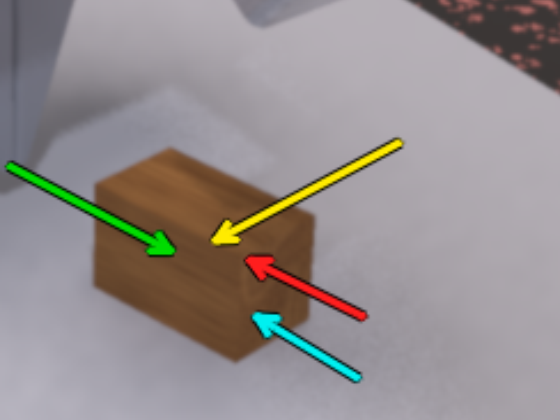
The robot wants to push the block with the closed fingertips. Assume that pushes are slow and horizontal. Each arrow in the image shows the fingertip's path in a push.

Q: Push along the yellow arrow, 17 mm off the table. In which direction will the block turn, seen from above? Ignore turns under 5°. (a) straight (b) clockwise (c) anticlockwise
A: b
